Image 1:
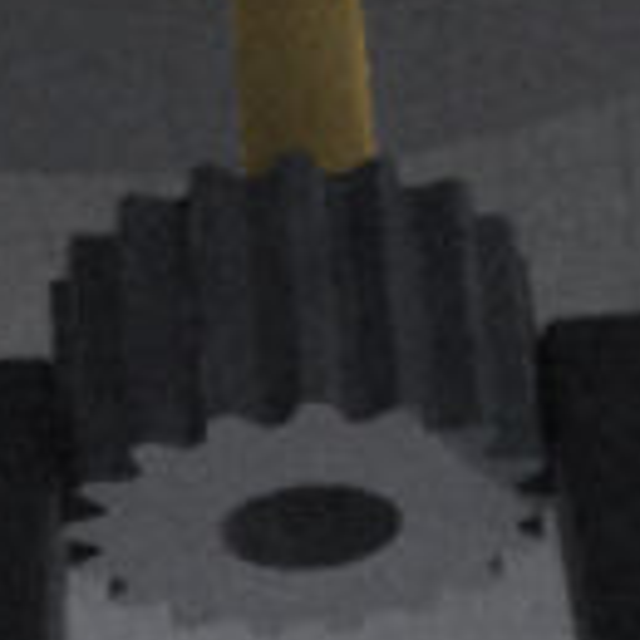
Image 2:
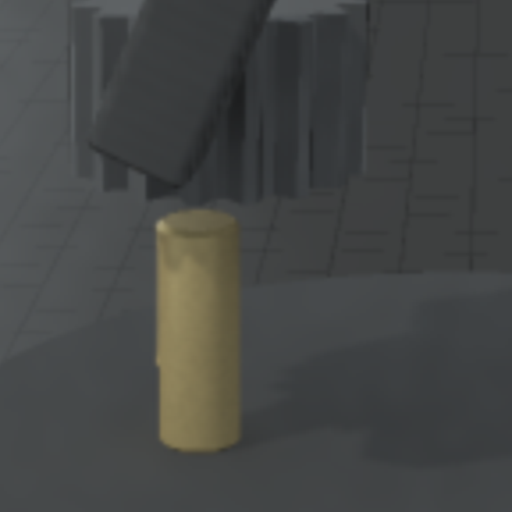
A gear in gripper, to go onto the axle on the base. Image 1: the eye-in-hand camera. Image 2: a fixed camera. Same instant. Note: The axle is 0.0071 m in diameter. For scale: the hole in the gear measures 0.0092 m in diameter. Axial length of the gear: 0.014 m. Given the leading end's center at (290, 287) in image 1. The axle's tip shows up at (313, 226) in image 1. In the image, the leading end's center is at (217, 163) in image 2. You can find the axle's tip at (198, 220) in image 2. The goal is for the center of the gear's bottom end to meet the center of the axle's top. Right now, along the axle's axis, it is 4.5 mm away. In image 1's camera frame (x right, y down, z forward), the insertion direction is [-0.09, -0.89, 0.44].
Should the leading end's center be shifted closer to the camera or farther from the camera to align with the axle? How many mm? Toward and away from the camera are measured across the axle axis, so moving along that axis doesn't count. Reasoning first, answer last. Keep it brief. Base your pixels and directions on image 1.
Image 1: leading end at (290, 287), axle at (313, 226)
Image 2: leading end at (217, 163), axle at (198, 220)
Let g be the gap along the axis, d the offset away from image 1's camera, and s the offset to the right in image 1
s ≈ -1.5 mm
In image 1 it looks 3.1 mm out along the axis: 0.84 g + 0.54 d = 3.1
In image 2 it looks 1.6 mm across the axis (right is positive): -0.98 d - 0.19 s = 1.6
Solving: g = 4.6 mm, d = -1.3 mm
=> 1.3 mm farther
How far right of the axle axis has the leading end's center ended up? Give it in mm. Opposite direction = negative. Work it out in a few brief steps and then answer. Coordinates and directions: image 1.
Leading end at (290, 287), axle at (313, 226)
Gap along the axis ≈ 4.5 mm
Pushed straight on, it lands at (284, 214)
Its miss has a component of 28.2 px left
Scale that way ≈ 18.87 px/mm
Offset = 28.2 / 18.87 = 1.5 mm
=> -1.5
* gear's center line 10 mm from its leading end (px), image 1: (304, 455)
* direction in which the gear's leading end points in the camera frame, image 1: [-0.10, -0.88, 0.46]
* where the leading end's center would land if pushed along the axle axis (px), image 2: (217, 215)
